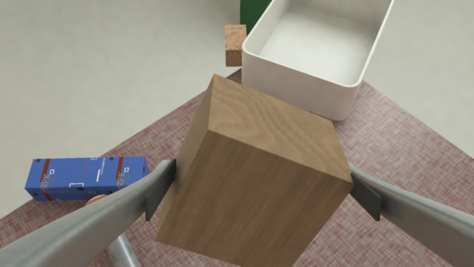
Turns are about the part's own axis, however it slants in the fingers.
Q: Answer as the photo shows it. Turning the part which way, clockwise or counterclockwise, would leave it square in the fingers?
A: counterclockwise

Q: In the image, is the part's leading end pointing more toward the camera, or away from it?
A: away
